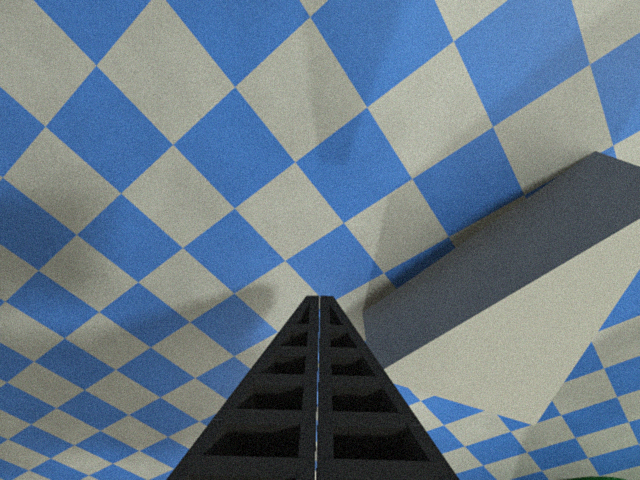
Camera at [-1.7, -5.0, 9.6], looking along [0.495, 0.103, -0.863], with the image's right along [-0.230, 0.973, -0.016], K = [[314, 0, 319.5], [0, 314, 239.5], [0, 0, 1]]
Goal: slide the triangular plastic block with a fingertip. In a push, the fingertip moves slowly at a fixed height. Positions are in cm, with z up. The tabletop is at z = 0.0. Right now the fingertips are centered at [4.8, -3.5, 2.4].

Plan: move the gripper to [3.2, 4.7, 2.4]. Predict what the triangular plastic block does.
It slides, and turns clockwise by about 20° (seen from above).

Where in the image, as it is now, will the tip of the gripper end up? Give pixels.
[590, 320]

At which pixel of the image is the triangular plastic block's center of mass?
[492, 316]

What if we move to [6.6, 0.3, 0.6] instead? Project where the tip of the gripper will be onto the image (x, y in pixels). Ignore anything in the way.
[403, 329]

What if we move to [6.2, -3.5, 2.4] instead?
[309, 340]
